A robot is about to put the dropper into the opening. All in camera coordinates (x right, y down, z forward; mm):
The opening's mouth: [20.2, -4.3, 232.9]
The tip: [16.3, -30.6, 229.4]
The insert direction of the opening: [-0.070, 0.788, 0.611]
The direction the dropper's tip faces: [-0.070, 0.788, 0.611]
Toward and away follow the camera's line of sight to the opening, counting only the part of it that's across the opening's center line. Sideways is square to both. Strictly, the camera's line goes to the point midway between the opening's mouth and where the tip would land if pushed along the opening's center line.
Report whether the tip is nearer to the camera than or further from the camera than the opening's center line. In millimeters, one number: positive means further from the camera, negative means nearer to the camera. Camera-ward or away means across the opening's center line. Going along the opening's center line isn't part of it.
12.5
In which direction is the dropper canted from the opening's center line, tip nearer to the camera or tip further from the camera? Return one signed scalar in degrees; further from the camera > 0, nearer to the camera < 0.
0
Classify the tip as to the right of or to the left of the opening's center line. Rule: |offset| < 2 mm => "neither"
left
